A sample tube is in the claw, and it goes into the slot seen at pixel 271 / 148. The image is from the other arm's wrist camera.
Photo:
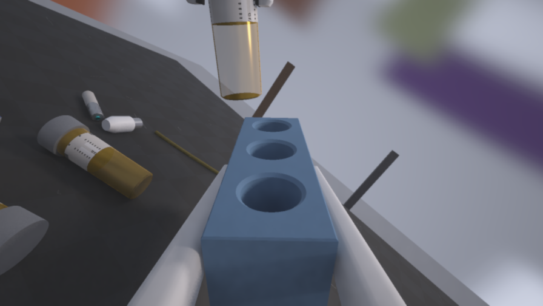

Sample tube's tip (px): [241, 96]
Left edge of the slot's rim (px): [249, 148]
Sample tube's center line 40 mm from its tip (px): [234, 14]
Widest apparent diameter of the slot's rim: 45 px
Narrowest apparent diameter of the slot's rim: 18 px
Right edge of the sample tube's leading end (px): [260, 95]
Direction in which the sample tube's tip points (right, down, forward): [0.04, 0.91, 0.42]
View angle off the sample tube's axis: 79°
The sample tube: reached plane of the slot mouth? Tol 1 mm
No
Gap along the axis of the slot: 29.0 mm
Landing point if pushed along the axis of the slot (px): [243, 143]
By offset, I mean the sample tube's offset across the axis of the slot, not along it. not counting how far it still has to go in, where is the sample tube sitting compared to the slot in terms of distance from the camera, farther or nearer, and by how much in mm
farther, 7.6 mm
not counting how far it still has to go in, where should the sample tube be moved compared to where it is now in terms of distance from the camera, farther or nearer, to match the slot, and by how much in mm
nearer, 7.6 mm
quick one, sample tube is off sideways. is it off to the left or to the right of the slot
to the left
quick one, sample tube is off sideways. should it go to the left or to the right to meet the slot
to the right
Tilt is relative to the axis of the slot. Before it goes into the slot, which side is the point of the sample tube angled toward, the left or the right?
It's angled toward the right.
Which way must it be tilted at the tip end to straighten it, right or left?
left
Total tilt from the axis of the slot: 3°
